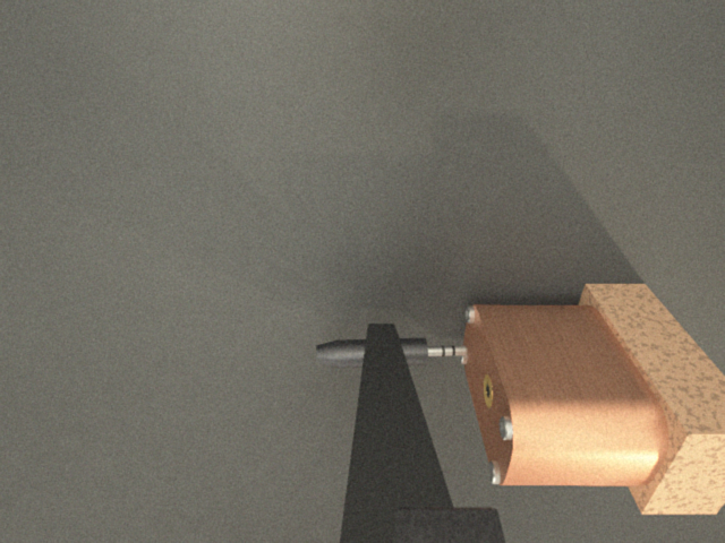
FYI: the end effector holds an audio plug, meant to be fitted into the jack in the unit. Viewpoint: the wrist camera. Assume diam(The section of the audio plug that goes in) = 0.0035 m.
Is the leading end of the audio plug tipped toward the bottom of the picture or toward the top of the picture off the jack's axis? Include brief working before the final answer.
Leading end at (466, 350)
50 mm back along its center line: (319, 354)
If it were straight, that would be at (320, 349)
The difference has a component of 4.6 px toward the bottom of the picture
At about 2.98 px/mm, that's 4.6 / 2.98 = 1.5 mm
Its tail end leans asin(1.5 / 50) = 2° that way, so its leading end points toward the top of the picture
So: up

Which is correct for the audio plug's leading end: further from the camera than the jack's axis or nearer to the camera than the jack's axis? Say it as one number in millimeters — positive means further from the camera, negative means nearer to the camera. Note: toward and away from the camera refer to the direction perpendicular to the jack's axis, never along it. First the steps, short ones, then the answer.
Leading end at (466, 350), jack at (488, 390)
Gap along the axis ≈ 2.2 mm
Pushed straight in, it lands at (472, 350)
Its miss has a component of 12.9 px further from the camera
Scale that way ≈ 0.79 px/mm
Offset = 12.9 / 0.79 = 16.3 mm
So: 16.3

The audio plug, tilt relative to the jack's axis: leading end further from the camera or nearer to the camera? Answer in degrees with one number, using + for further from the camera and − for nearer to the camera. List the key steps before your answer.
If it were straight, the audio plug would be seen about 77° from end-on
It's seen about 76° from end-on
Its tail end leans 77 - 76 = 1° nearer to the camera, so its leading end points further from the camera
So: 1

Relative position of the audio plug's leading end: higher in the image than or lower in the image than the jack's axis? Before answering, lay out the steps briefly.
Leading end at (466, 350), jack at (488, 390)
Gap along the axis ≈ 2.2 mm
Pushed straight in, it lands at (472, 350)
Its miss has a component of 40.5 px toward the top of the picture
Scale that way ≈ 3.17 px/mm
Offset = 40.5 / 3.17 = 12.8 mm
So: higher

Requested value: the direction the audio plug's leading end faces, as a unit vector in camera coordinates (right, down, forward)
[1.00, -0.02, 0.03]
